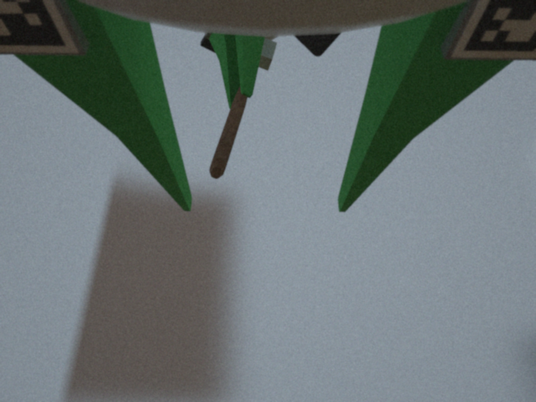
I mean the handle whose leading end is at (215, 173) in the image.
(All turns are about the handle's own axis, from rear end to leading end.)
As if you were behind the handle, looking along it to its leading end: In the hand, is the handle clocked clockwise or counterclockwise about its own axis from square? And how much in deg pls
15° clockwise
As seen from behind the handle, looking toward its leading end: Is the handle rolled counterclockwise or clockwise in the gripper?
clockwise
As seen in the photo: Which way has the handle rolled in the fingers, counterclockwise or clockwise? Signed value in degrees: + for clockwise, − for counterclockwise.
-15
